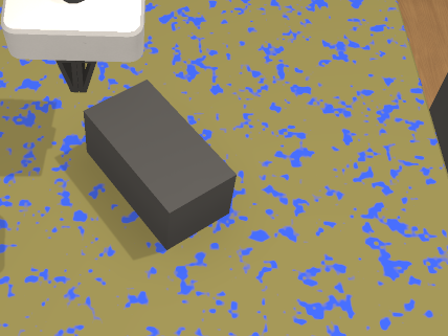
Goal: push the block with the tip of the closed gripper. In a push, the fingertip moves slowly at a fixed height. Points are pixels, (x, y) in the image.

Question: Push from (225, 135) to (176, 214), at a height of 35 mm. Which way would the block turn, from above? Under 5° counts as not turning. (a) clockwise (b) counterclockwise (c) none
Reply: a
